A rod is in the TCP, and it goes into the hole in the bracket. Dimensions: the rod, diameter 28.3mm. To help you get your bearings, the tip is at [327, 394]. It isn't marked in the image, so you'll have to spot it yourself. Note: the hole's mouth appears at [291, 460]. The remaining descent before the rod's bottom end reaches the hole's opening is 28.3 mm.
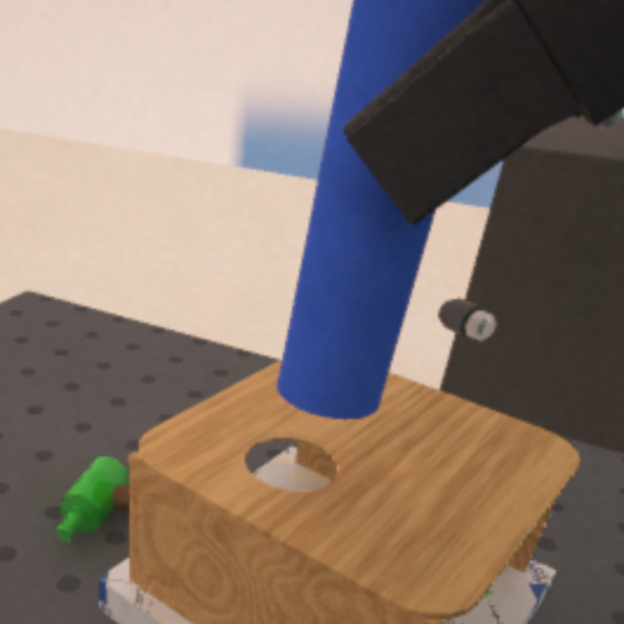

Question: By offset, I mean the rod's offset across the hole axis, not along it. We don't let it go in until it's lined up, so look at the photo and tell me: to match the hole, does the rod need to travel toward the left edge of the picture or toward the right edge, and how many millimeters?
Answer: Toward the left edge, 7.2 mm

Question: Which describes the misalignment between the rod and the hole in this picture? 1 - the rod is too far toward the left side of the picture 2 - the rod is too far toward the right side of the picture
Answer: 2
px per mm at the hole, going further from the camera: 1.8
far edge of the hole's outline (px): [296, 436]
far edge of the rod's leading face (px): [330, 373]
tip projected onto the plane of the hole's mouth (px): [312, 477]
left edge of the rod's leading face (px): [277, 383]

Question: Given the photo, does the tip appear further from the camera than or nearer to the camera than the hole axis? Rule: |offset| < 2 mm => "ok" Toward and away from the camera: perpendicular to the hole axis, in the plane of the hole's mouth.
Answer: nearer
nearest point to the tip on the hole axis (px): [304, 378]
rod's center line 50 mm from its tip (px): [373, 206]
